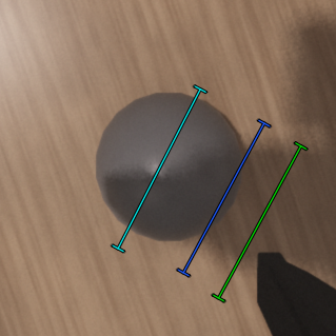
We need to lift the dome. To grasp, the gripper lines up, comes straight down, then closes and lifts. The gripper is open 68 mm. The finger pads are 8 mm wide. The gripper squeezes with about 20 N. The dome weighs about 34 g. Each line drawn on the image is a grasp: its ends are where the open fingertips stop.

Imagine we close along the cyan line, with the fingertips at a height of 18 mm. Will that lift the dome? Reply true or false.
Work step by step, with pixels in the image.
Open fingertips: [118, 248] and [200, 89]
Way in: clear.
The fingers overlap it by 12 mm from their tips.
They meet a corner or a slope.
That's too steep for friction to hold.
Answer: false
